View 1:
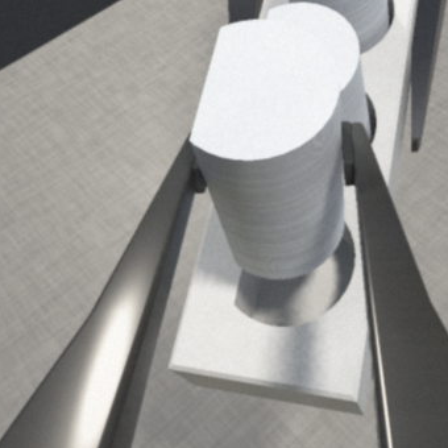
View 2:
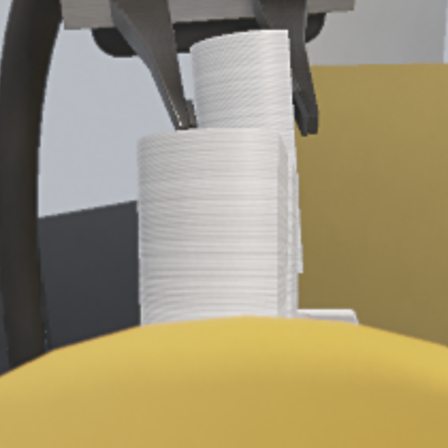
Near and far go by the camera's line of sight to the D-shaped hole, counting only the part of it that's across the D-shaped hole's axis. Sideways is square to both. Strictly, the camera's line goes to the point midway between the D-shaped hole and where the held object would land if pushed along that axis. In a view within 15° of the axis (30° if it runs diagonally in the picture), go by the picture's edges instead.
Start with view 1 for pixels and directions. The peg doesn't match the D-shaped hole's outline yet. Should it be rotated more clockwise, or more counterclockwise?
It should be rotated more clockwise.
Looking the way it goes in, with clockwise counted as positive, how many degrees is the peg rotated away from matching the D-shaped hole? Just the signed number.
-2.3
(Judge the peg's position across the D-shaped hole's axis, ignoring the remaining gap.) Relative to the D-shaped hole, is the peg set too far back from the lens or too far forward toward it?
Too far back from the lens, 5 mm.
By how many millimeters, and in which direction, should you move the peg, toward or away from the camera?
5 mm toward the camera
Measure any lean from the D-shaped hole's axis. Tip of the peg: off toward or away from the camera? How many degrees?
Toward, 1.5°
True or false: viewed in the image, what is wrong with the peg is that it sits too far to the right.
True
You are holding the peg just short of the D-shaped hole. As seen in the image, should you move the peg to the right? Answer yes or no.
No
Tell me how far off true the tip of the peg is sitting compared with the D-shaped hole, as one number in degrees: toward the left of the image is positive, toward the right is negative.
5.9°
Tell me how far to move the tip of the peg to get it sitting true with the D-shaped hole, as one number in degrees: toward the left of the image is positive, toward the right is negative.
-5.9°
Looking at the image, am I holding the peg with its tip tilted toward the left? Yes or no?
Yes
